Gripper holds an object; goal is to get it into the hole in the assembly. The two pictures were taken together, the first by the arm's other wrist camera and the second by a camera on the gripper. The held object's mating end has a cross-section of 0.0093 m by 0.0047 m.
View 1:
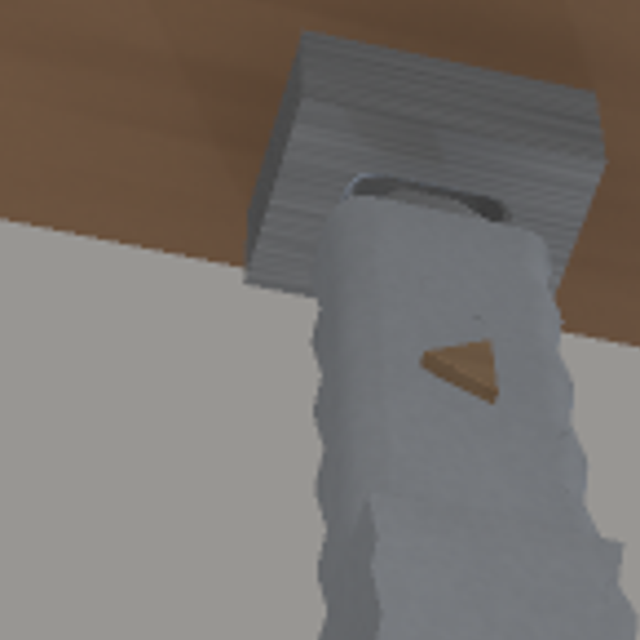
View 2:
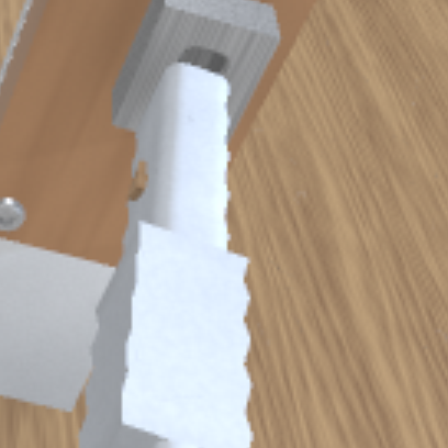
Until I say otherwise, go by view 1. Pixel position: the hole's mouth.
(422, 224)

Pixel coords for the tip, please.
(424, 209)

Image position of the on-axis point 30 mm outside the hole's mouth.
(438, 583)

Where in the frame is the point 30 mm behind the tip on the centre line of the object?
(456, 525)

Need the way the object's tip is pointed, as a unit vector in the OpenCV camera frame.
[-0.03, -0.39, 0.92]

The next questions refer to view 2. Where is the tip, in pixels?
(183, 83)

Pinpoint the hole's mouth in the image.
(194, 83)

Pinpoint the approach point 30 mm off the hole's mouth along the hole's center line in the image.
(213, 251)

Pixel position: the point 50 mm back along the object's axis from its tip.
(163, 395)

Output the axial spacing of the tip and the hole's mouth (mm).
0.3 mm

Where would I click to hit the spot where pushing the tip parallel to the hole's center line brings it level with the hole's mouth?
(183, 81)

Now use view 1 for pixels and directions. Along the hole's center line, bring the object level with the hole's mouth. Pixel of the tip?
(424, 206)

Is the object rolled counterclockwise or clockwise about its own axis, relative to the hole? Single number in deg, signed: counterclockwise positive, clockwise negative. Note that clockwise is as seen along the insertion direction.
0

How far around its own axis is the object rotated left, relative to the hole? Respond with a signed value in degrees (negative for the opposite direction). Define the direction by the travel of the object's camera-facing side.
0

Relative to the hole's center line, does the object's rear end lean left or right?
Right

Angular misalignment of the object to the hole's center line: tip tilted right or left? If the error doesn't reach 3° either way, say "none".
none

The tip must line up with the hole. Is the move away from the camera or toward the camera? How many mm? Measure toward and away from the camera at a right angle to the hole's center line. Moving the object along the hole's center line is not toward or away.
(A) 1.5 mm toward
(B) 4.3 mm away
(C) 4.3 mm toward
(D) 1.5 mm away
D

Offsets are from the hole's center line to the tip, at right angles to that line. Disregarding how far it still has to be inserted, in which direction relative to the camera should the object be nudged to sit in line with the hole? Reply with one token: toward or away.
away

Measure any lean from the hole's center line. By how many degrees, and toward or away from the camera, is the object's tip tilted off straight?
6 degrees, away from the camera.

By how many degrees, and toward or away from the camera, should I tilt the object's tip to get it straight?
6 degrees, toward the camera.

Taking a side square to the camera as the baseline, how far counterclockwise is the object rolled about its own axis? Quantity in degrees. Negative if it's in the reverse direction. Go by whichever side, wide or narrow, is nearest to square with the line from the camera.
-21

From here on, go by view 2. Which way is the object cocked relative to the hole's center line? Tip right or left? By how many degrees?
Right, 5°

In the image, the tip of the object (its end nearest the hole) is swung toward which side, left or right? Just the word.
right

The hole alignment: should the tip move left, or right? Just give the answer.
Right
